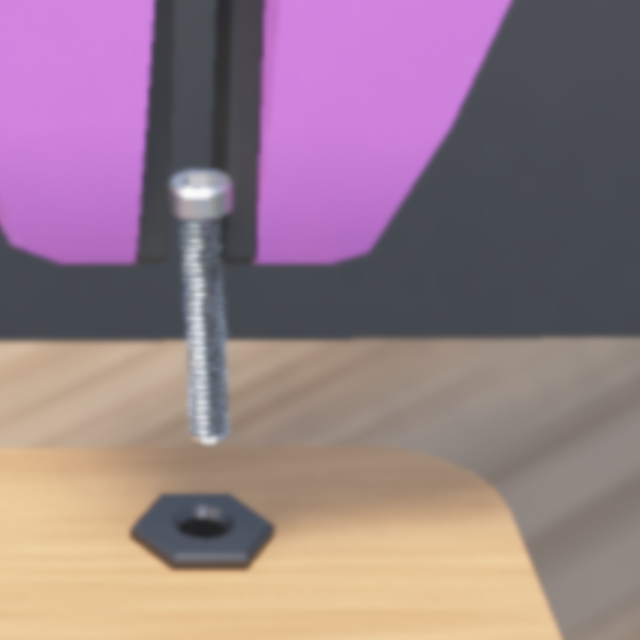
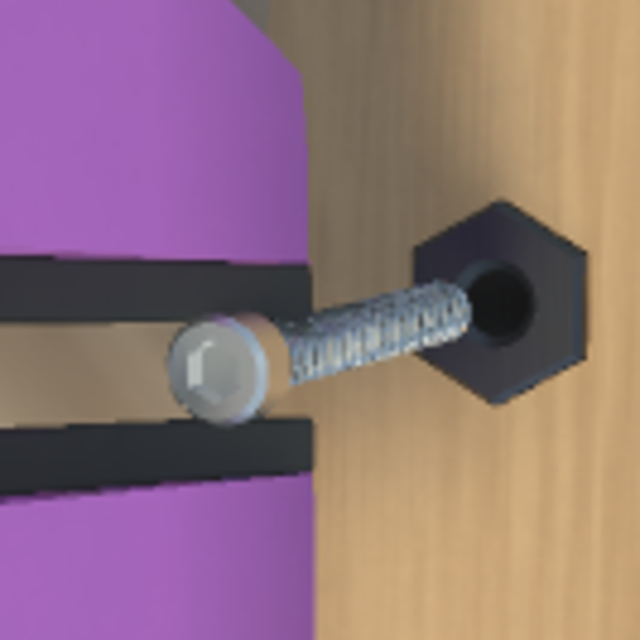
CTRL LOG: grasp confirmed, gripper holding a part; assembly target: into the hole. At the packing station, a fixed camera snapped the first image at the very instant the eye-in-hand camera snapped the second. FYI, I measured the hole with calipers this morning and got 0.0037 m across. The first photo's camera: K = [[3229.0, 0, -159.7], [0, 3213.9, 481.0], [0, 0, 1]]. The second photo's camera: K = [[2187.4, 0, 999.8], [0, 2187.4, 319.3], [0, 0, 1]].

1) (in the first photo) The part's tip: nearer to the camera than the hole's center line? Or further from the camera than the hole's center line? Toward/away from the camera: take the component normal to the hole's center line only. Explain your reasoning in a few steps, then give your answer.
The first photo: leading end at (210, 434), hole at (203, 522)
The second photo: leading end at (444, 310), hole at (493, 303)
Let g be the gap along the axis, d the offset away from the first photo's camera, and s the offset to the right in the first photo
s ≈ 0.0 mm
In the first photo it looks 6.7 mm out along the axis: 0.86 g + 0.52 d = 6.7
In the second photo it looks 2.4 mm out along the axis: 0.36 g + 0.9 d - 0.25 s = 2.4
Solving: g = 8.1 mm, d = -0.6 mm
Final answer: nearer

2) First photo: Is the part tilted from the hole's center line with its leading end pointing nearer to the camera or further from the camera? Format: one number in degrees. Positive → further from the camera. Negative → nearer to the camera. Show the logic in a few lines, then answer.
Leading end at (210, 434)
20 mm back along its center line: (200, 189)
If it were straight, that would be at (228, 195)
The difference has a component of 6.1 px further from the camera
At about 5.9 px/mm, that's 6.1 / 5.9 = 1.0 mm
Its rear end leans asin(1.0 / 20) = 3° that way, so its leading end points nearer to the camera
Final answer: -3

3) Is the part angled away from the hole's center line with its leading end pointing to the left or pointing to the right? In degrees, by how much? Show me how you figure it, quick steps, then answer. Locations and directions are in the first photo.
Leading end at (210, 434)
20 mm back along its center line: (200, 189)
If it were straight, that would be at (228, 195)
The difference has a component of 28.5 px to the left
At about 13.9 px/mm, that's 28.5 / 13.9 = 2.1 mm
Its rear end leans asin(2.1 / 20) = 6° that way, so its leading end points to the right
Final answer: 6 deg right

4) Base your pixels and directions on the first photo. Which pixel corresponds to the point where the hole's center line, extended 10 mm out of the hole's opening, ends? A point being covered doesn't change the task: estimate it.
(211, 409)

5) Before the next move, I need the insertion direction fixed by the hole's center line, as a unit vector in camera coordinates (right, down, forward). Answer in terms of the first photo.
[-0.01, 0.86, 0.51]

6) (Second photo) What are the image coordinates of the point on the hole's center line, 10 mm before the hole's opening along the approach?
(417, 309)

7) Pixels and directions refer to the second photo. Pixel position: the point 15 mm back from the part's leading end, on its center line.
(286, 352)

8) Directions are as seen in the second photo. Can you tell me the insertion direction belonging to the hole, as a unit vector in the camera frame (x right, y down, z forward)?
[0.14, -0.04, 0.99]

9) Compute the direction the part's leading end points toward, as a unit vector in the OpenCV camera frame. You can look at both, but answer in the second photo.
[0.21, -0.13, 0.97]

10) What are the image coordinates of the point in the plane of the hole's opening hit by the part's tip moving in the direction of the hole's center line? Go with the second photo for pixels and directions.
(504, 305)

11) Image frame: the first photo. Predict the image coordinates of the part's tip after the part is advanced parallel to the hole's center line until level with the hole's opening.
(203, 527)
